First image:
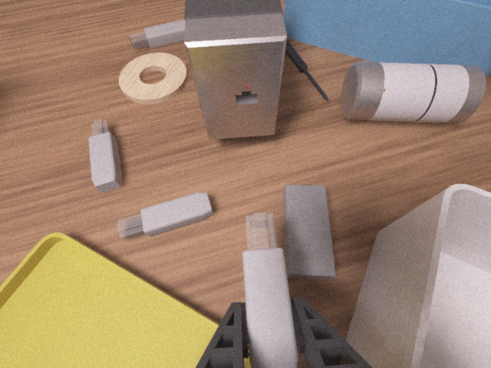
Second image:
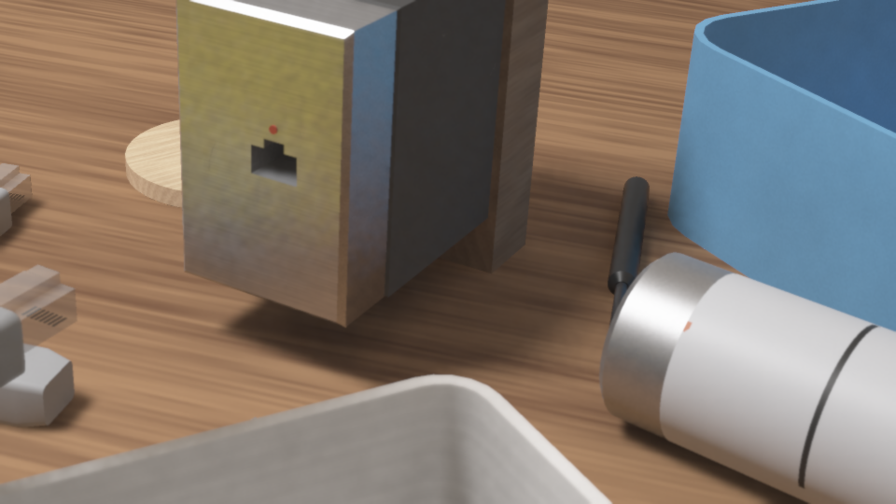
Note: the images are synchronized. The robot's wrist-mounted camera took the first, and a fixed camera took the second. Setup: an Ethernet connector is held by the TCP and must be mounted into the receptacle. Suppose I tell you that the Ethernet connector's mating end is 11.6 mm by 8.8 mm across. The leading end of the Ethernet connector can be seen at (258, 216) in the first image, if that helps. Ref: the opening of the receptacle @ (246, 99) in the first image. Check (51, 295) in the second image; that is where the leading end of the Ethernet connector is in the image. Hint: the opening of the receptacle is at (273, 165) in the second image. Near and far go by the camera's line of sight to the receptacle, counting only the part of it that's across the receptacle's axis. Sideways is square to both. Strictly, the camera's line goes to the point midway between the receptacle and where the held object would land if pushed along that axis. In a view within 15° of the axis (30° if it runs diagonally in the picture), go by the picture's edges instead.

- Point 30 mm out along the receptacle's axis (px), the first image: (251, 143)
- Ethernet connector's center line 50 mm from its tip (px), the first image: (272, 355)
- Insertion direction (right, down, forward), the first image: [-0.07, -0.89, 0.45]
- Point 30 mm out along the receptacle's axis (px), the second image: (186, 216)
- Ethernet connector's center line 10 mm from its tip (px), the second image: (11, 318)
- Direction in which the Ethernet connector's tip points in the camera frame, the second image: [0.48, -0.38, 0.79]
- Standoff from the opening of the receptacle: 68.5 mm
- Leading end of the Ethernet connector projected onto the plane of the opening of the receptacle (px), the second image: (273, 165)
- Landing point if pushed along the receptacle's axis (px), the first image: (246, 99)

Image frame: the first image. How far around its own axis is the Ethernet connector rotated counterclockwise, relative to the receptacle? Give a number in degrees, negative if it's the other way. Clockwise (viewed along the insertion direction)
0

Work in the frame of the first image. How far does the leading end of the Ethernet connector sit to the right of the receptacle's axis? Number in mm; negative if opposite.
0.0

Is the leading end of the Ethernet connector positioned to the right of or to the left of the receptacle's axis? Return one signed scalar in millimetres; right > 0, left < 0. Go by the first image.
0.0

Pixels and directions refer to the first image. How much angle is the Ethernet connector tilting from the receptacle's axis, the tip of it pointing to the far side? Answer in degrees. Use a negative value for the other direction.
0
